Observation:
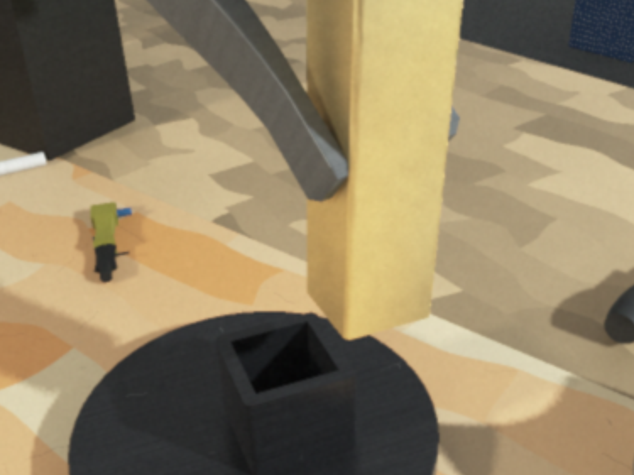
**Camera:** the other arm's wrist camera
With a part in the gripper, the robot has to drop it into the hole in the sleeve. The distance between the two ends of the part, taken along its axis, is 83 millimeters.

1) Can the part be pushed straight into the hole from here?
Not yet. Tilt the part's top 2 deg left, pivoting on its tip. Twist it 3 deg clockwise, as seen from its top. Move the part 1.92 cm left and 0.86 cm away from the camera. Then slide it straight in.
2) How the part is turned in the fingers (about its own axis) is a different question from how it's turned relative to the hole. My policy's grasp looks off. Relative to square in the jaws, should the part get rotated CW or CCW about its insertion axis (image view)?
CCW
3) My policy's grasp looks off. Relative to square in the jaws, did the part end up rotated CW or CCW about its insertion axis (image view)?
CW
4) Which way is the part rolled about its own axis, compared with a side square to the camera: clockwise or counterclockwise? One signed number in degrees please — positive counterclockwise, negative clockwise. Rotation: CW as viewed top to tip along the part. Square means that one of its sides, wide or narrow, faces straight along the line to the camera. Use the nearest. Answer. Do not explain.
30
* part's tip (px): (366, 302)
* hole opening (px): (283, 355)
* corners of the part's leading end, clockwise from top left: (304, 289), (384, 269), (432, 316), (345, 340)
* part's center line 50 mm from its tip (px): (378, 72)
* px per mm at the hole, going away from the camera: 2.7
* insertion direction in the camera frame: [0.07, 0.84, 0.54]
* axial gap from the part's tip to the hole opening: 2.11 cm
